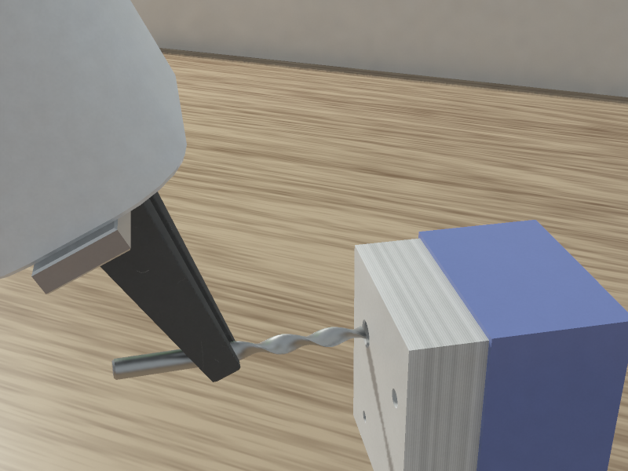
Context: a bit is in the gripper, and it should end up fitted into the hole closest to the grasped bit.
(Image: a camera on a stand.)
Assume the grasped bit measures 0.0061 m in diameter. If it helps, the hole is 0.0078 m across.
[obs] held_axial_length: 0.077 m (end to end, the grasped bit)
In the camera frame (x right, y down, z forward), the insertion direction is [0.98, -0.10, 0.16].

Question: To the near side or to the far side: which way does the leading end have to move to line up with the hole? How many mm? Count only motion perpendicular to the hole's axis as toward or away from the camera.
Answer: near side, 1.4 mm

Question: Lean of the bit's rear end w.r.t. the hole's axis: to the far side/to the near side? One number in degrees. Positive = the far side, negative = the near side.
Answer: -7

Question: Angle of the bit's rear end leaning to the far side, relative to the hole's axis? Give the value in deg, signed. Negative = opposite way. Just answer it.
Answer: -7

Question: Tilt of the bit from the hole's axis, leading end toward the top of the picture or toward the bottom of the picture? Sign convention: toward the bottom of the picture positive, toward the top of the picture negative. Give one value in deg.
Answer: -1
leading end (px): [363, 332]
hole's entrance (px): [365, 333]
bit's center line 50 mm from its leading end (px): [204, 355]
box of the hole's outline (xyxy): [362, 321, 368, 346]
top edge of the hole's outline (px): [364, 321]
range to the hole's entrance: 26.0 cm

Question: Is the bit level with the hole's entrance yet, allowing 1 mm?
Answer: yes
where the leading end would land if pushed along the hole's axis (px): [364, 332]
